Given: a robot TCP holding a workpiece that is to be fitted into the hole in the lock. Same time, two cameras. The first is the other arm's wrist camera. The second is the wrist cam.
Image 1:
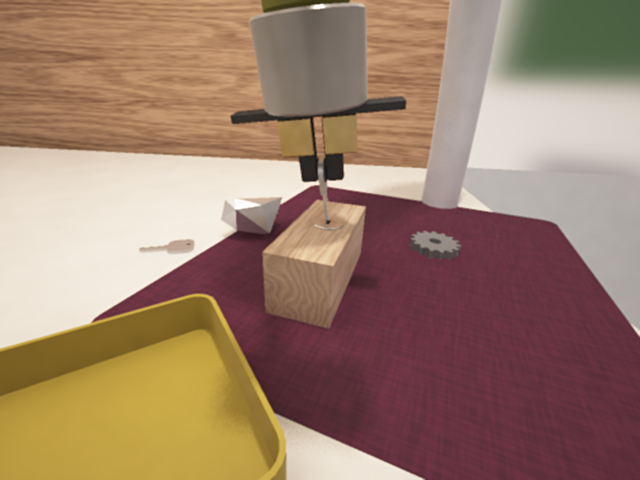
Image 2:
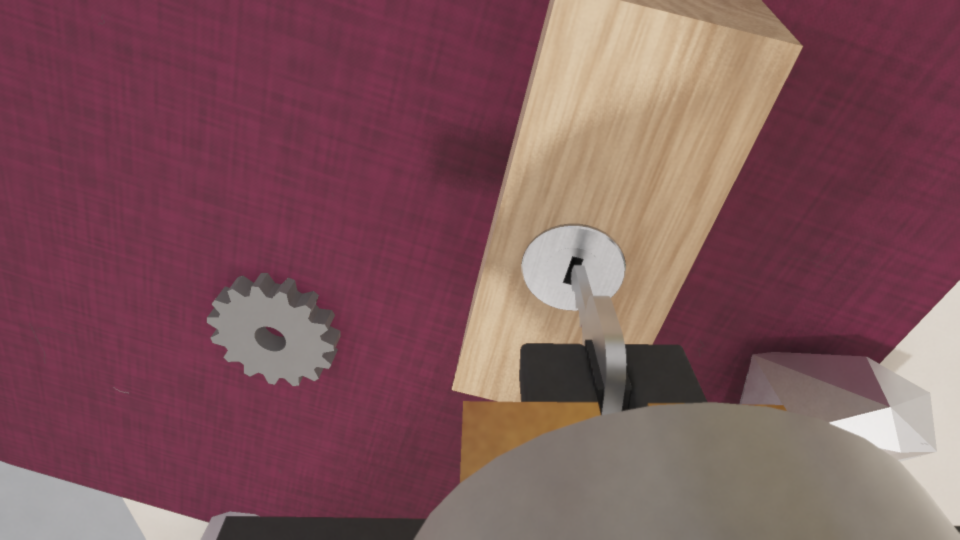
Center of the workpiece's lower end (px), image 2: [576, 274]
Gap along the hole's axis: 1.5 mm
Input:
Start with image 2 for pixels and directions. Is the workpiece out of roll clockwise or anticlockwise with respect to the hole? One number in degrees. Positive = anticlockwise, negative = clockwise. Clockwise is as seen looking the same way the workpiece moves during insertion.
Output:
12
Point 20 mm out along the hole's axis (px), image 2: [571, 320]
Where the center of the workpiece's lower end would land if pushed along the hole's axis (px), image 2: [576, 271]
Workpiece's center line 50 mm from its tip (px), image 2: [609, 403]
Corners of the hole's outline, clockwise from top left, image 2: [572, 255], [583, 258], [573, 285], [562, 282]
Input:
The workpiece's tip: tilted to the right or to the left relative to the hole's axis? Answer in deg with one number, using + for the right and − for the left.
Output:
-8
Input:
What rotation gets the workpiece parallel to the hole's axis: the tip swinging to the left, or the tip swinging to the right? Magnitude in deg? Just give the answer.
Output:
Right, 8 degrees
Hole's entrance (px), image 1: [328, 222]
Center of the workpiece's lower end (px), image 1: [327, 220]
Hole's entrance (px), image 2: [572, 271]
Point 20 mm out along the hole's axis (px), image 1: [329, 199]
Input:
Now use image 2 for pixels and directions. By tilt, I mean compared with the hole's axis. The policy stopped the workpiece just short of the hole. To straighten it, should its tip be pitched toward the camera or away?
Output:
Its tip should be pitched toward the camera.
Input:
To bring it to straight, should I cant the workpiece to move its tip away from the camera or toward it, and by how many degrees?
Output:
Tip toward the camera, 6°
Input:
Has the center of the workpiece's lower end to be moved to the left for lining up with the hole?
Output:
Yes
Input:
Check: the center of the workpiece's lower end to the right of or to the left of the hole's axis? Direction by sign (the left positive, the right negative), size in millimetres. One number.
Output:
-0.9
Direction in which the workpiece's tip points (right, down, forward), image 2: [0.01, -0.49, 0.87]
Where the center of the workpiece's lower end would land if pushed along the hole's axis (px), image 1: [327, 222]
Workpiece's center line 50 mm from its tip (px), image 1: [321, 162]
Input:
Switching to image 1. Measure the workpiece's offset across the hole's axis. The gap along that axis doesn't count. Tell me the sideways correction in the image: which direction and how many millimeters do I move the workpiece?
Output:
Right, 0.9 mm
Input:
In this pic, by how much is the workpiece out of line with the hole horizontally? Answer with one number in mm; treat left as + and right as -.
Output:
+0.9 mm
